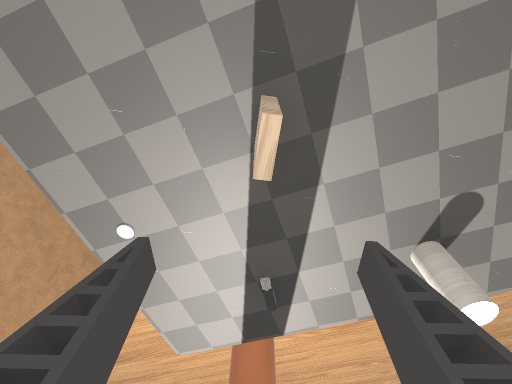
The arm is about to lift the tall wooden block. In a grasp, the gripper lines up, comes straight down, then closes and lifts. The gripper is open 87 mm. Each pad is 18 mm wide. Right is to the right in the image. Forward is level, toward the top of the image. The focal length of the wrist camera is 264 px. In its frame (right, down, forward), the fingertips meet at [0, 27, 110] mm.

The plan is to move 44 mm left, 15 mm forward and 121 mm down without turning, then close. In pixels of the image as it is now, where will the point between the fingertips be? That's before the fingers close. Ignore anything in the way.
[203, 135]

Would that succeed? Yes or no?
No
